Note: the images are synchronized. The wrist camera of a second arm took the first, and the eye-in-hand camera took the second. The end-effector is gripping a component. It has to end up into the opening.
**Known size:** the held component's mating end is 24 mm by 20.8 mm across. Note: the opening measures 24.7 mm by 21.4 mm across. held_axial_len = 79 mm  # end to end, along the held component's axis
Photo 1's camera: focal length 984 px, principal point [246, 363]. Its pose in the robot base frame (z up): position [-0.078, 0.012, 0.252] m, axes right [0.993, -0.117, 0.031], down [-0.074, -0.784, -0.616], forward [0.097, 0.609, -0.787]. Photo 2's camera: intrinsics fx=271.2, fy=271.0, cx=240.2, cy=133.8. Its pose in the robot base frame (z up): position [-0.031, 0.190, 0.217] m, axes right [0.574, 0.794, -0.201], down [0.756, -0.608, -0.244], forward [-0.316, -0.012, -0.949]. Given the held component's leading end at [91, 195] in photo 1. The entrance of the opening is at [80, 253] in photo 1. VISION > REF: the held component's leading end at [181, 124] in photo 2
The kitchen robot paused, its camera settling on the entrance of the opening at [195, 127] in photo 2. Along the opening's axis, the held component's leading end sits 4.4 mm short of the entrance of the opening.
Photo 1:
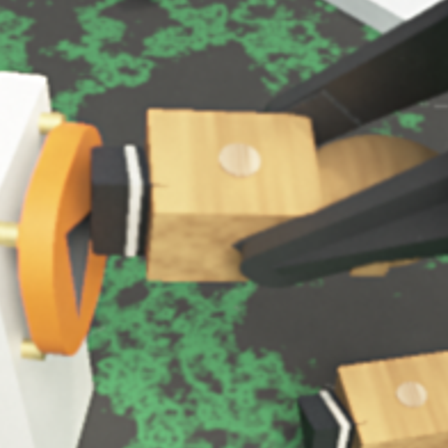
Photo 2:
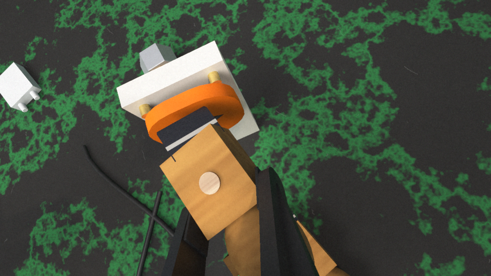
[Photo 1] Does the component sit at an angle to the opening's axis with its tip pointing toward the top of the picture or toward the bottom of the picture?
down

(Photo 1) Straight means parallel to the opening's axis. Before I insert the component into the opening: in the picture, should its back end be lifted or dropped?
Dropped

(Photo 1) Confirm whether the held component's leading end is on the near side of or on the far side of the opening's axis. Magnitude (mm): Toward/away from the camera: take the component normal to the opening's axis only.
14 mm to the near side

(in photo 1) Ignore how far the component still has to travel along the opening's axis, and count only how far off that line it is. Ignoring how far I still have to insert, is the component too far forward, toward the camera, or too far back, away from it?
It's too far forward.

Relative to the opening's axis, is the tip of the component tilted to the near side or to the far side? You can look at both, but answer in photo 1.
near side

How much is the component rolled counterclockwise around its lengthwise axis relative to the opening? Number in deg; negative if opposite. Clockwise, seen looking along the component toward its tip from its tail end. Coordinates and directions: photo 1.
8
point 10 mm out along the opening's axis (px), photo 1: [123, 258]
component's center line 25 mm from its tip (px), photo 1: [208, 197]
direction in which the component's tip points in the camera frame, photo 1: [-0.98, 0.01, -0.17]
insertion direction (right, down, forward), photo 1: [-0.99, -0.12, 0.06]
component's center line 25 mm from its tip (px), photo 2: [213, 170]
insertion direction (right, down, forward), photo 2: [-0.36, -0.88, 0.30]
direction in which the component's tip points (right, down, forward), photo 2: [-0.59, -0.78, 0.22]
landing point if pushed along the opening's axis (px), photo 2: [178, 116]
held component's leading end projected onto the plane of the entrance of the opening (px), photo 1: [70, 193]

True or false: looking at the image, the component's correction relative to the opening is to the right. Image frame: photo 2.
True

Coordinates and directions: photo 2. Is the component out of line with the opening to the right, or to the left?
left
